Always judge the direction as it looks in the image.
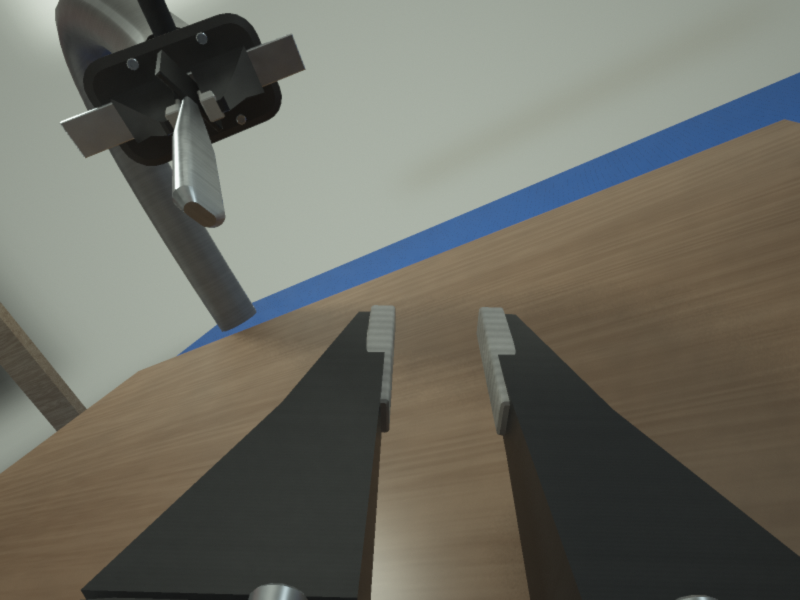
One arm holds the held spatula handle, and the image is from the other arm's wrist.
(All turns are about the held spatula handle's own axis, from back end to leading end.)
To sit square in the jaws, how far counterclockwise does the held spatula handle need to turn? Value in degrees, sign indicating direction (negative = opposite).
-22
